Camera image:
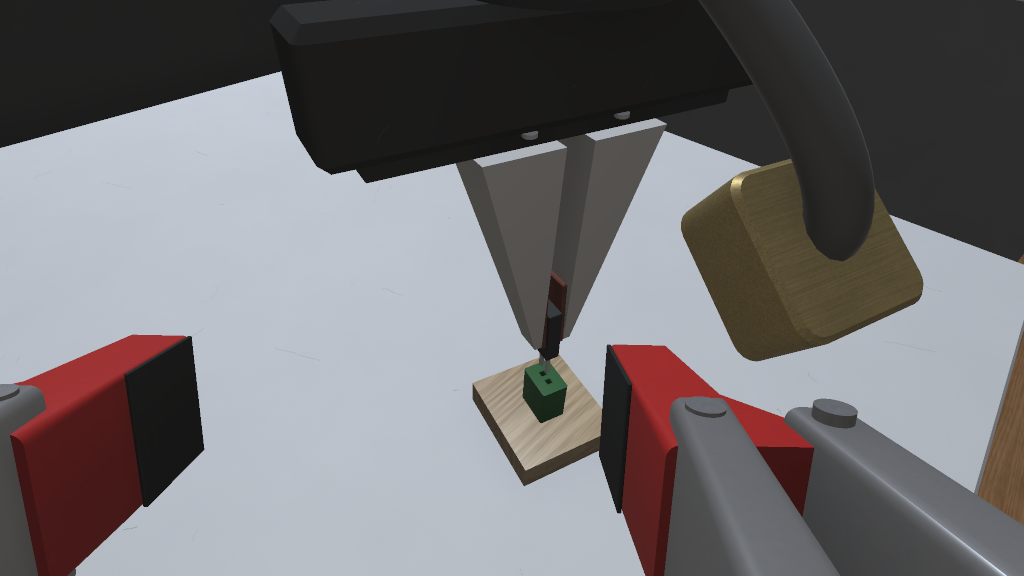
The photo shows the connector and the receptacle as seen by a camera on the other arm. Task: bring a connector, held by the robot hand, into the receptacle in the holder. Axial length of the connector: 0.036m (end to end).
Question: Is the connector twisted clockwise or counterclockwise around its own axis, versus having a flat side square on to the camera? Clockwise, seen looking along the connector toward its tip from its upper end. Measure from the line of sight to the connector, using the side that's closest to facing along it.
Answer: counterclockwise

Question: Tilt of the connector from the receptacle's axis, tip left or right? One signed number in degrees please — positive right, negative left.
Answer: +1

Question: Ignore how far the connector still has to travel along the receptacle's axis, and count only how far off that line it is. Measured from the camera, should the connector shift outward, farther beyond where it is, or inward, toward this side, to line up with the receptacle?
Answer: Inward

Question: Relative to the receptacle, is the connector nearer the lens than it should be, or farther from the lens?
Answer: Farther

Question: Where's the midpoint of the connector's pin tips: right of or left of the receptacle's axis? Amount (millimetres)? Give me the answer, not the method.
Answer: 1 mm left

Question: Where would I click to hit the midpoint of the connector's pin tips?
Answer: (544, 368)

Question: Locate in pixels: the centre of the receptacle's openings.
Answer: (545, 377)

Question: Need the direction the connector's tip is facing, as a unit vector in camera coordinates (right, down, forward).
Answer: [-0.02, 0.76, 0.65]

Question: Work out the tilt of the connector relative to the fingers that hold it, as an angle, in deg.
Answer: 3

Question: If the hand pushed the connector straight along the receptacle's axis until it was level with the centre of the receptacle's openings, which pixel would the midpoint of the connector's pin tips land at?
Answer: (543, 374)

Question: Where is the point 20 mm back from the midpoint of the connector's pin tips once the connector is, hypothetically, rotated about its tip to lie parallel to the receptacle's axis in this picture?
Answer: (547, 336)

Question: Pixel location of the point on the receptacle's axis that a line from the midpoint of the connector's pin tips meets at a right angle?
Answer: (546, 371)

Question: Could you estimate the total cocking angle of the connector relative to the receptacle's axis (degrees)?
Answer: 1
